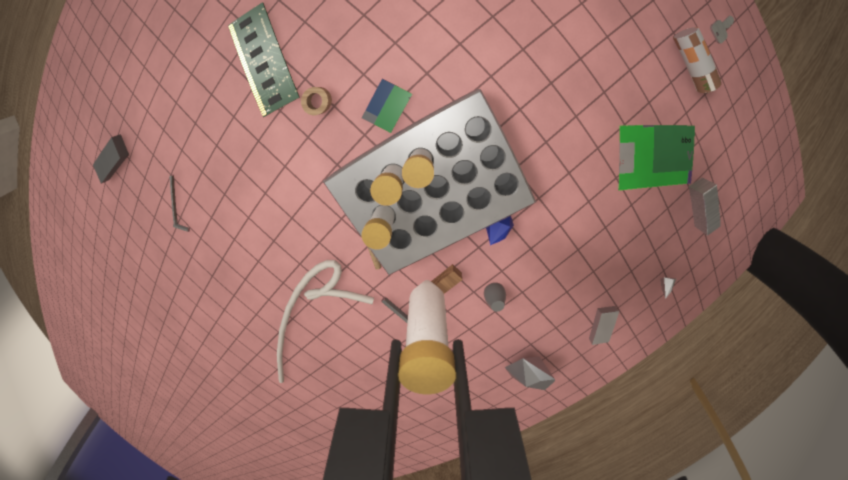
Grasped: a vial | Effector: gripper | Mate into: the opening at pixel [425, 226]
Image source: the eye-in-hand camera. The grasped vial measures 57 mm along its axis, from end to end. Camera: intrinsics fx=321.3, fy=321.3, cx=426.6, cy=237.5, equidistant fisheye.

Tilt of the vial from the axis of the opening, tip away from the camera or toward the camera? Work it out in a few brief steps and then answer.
If it were straight, the vial would be seen about 34° from end-on
It's seen about 31° from end-on
Its tail end leans 34 - 31 = 3° toward the camera, so its tip points away from the camera
So: away
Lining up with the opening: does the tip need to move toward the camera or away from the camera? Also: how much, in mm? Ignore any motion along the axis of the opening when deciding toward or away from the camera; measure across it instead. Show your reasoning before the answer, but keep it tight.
Tip at (427, 283), opening at (425, 226)
Gap along the axis ≈ 80.8 mm
Pushed straight in, it lands at (430, 216)
Its miss has a component of 11.0 px toward the camera
Scale that way ≈ 1.34 px/mm
Offset = 11.0 / 1.34 = 8.2 mm
So: 8.2 mm away
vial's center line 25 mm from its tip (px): (427, 315)
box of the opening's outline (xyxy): [414, 216, 436, 236]
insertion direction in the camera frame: [0.03, -0.44, 0.90]
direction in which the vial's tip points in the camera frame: [0.00, -0.39, 0.92]
